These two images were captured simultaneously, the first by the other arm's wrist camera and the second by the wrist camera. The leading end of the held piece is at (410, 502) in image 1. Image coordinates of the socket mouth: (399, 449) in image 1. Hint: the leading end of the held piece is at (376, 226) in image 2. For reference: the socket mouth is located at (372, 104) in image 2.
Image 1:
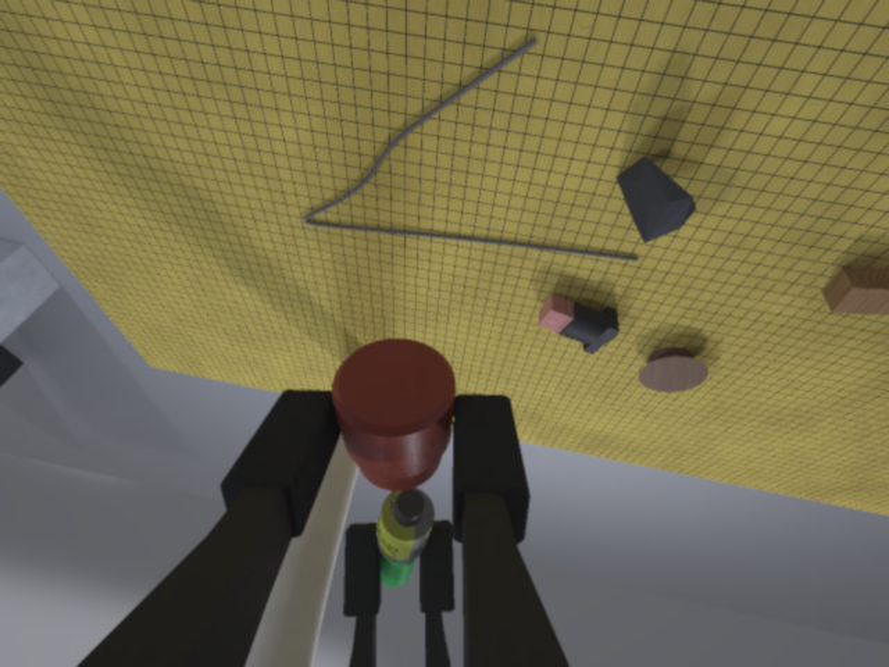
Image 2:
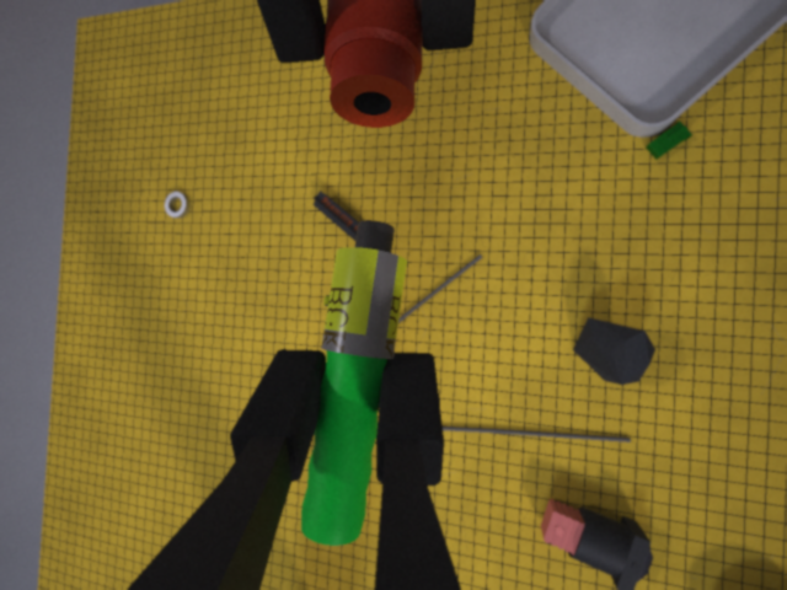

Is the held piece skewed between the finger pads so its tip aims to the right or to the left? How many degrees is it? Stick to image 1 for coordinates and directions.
7° right

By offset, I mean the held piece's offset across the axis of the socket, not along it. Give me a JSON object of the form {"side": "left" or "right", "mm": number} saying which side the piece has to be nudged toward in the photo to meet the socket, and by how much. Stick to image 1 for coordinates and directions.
{"side": "left", "mm": 2}

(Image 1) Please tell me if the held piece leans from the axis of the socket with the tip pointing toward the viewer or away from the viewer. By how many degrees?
1° toward

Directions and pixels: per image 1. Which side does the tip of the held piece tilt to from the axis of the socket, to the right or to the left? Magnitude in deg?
7° right

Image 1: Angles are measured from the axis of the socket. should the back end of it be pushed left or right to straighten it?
right
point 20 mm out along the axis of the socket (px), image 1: (402, 490)
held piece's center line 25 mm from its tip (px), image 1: (402, 536)
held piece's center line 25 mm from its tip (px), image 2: (358, 348)
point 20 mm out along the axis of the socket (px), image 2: (369, 193)
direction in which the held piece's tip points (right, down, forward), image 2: [0.14, -0.98, 0.11]
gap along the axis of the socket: 27 mm
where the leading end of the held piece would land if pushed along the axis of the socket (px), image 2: (380, 103)
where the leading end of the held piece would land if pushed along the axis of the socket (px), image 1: (407, 449)
